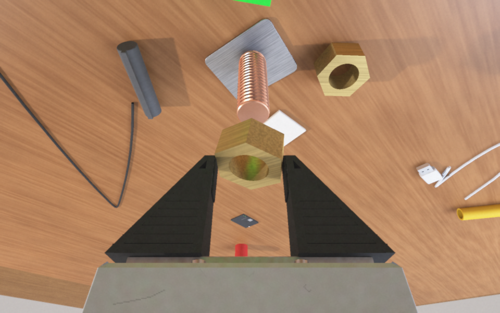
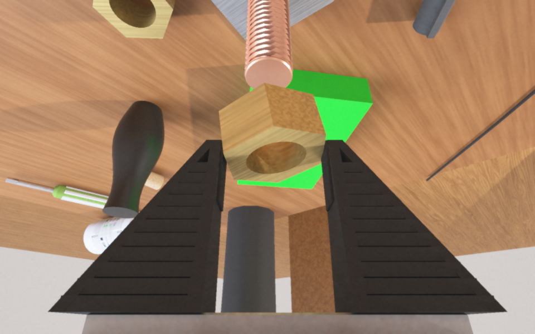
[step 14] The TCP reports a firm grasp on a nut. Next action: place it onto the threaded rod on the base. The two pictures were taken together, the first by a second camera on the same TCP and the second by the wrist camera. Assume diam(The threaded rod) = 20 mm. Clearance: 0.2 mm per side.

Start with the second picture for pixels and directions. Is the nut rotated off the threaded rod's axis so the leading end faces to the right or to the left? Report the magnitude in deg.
9.5° left
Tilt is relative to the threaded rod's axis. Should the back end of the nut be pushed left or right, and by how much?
Left, 9.5°
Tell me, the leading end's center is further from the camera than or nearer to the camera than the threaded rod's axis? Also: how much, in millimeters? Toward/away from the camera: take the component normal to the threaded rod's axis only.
1.3 mm nearer
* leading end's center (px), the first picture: (253, 143)
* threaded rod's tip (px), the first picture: (253, 114)
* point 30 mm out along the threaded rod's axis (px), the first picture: (253, 153)
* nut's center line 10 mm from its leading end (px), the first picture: (250, 157)
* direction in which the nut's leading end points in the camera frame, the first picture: [0.17, -0.75, 0.64]
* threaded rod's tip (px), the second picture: (268, 77)
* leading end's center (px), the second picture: (267, 119)
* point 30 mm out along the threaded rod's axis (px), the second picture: (268, 139)
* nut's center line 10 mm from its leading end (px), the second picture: (272, 141)
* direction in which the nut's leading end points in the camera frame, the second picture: [-0.17, -0.86, 0.48]
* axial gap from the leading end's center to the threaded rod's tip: 22.2 mm
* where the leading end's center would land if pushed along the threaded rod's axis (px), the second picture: (267, 74)
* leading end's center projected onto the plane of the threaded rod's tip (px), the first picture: (253, 116)
